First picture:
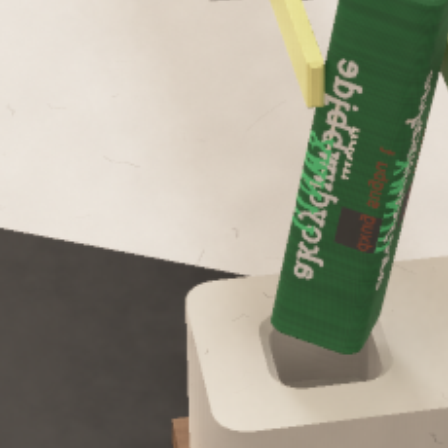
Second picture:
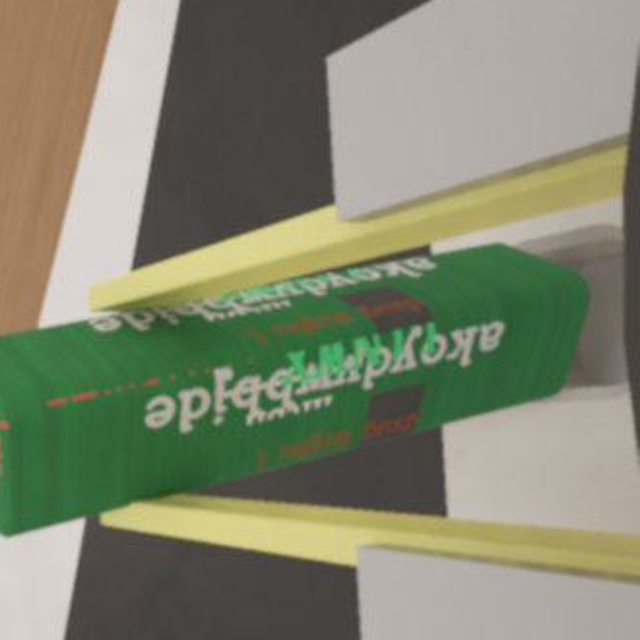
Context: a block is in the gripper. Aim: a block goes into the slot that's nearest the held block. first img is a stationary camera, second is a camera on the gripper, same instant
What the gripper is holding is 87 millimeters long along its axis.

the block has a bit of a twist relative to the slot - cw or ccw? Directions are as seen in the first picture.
cw

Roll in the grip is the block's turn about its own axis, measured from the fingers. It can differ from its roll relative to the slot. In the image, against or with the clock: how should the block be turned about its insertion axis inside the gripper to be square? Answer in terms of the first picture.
against the clock

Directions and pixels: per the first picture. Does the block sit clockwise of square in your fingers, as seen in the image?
Yes

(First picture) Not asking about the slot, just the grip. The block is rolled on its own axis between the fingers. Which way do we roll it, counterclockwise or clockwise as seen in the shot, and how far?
Counterclockwise, 29°

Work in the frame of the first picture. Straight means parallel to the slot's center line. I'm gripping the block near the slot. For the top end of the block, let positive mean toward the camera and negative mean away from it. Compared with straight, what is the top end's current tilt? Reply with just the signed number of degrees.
2

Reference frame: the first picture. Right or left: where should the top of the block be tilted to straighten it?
left

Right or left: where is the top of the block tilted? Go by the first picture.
right
